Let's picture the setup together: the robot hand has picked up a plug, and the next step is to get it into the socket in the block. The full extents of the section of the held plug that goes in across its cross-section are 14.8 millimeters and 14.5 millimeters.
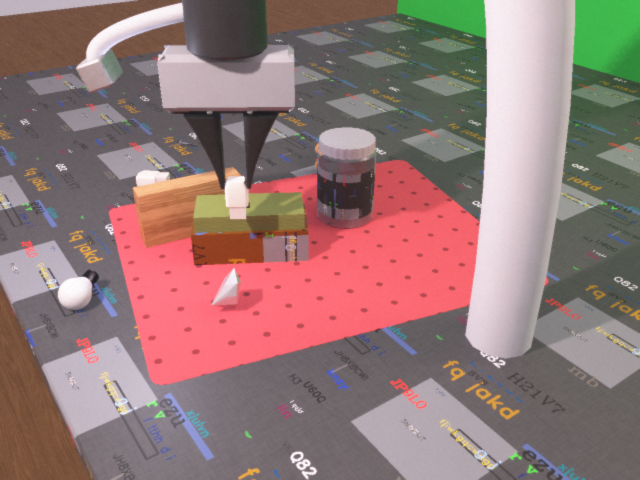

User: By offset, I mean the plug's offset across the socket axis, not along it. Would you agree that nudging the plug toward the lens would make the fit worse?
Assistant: Yes
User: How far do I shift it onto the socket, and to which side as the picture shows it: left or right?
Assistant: 4.7 mm to the right
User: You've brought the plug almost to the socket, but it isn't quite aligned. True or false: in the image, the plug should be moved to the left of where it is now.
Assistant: False
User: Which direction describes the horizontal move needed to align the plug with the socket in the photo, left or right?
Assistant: Right
